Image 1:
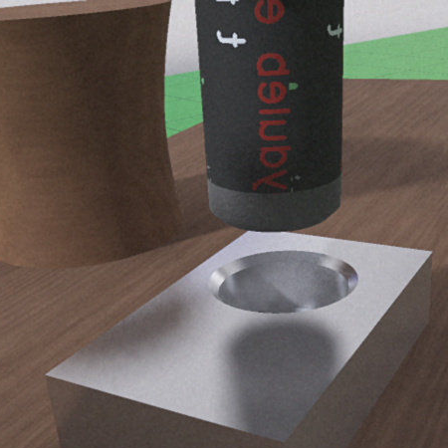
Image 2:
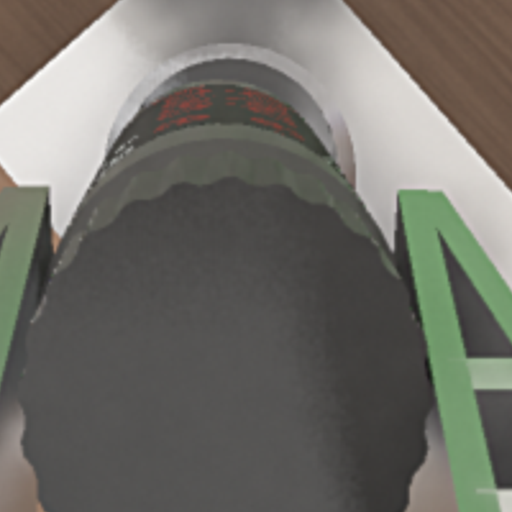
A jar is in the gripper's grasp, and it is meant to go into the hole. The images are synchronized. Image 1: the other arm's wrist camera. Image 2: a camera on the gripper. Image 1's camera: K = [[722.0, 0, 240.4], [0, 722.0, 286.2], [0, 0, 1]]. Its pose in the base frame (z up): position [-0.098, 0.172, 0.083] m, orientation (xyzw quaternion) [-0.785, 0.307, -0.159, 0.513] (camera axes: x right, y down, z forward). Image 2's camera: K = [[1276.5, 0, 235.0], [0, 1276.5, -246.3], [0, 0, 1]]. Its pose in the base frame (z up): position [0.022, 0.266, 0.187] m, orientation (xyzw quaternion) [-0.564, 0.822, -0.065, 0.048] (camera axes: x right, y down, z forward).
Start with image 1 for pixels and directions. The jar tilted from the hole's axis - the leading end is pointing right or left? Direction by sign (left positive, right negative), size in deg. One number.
1

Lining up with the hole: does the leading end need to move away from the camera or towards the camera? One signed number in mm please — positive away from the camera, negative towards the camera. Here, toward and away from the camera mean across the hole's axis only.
-1

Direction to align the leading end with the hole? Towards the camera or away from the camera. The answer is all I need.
Towards

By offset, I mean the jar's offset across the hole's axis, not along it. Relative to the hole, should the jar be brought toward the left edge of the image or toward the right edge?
It should be brought toward the right edge.
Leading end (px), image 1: (275, 211)
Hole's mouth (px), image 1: (282, 279)
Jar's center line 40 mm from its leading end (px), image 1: (269, 6)
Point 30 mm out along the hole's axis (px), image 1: (276, 141)
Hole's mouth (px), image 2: (229, 172)
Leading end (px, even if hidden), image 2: (217, 198)
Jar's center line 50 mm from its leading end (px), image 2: (222, 311)
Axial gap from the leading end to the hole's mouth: 15 mm
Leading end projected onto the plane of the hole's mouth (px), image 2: (219, 177)
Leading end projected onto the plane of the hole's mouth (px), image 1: (278, 277)

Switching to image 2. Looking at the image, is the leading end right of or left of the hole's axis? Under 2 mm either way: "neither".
neither

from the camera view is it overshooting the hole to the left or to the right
to the left
